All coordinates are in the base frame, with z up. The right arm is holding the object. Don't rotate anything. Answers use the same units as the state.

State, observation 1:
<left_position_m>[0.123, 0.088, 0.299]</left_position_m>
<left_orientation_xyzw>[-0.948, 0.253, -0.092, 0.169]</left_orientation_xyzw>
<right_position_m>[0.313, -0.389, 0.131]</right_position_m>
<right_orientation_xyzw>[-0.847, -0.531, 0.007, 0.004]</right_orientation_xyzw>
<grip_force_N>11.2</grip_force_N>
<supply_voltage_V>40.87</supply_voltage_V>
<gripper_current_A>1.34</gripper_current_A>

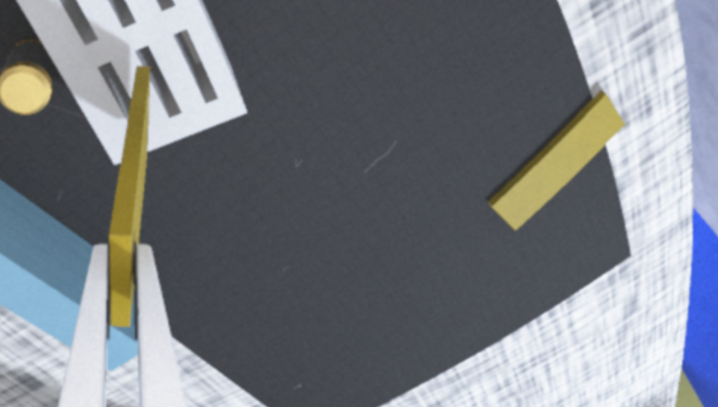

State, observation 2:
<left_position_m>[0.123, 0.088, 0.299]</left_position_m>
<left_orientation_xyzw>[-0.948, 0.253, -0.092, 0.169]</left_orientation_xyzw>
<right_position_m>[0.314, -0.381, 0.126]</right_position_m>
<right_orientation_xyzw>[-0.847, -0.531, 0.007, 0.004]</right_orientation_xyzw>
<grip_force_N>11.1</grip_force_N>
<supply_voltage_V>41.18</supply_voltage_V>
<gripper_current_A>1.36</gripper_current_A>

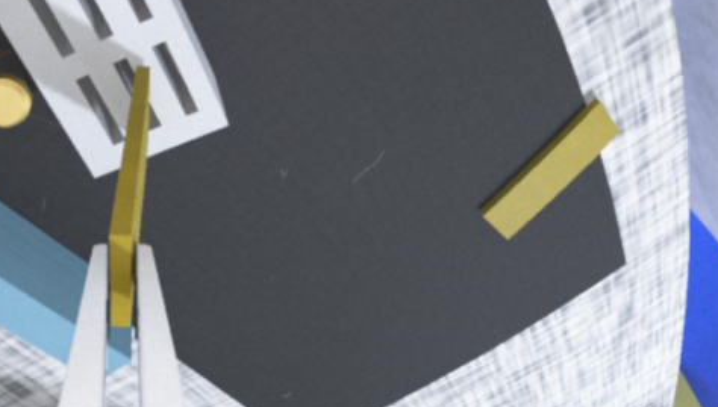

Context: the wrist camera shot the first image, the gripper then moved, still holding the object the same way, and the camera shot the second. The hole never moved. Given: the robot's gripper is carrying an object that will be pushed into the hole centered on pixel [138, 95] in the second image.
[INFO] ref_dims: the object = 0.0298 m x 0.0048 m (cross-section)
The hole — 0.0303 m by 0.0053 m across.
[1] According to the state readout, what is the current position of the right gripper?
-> [0.314, -0.381, 0.126]

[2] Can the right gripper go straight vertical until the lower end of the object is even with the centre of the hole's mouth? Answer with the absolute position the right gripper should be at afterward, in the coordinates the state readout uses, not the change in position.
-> [0.314, -0.381, 0.124]
